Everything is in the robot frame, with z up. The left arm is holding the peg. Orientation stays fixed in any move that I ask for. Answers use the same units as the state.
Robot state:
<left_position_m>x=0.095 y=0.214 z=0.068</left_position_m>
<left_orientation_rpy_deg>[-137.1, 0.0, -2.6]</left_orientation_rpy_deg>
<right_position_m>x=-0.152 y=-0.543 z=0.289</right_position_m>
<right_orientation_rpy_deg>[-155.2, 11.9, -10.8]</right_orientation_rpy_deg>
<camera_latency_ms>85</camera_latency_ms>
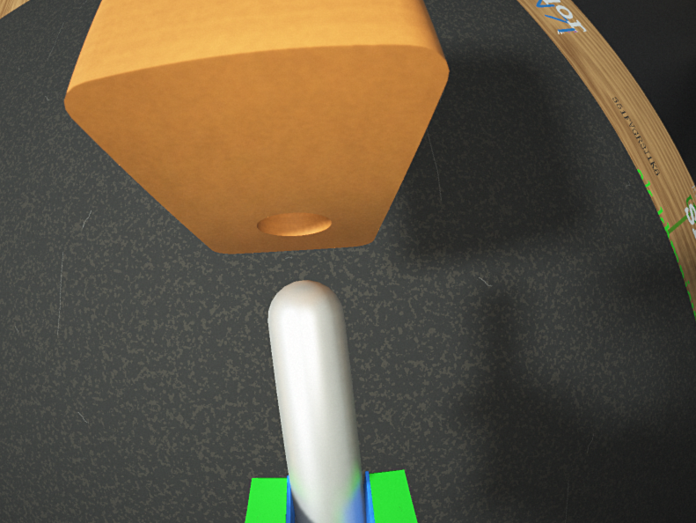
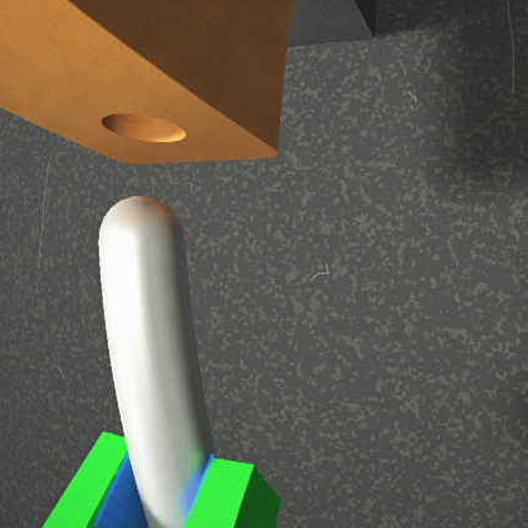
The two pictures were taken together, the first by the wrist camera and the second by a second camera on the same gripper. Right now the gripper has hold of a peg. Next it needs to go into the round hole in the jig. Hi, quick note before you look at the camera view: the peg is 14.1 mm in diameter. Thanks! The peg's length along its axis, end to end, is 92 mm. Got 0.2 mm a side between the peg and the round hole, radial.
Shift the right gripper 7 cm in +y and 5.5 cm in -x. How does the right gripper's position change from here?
x=-0.055 y=0.070 z=0.000

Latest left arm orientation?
[-137.1, 0.0, -2.6]
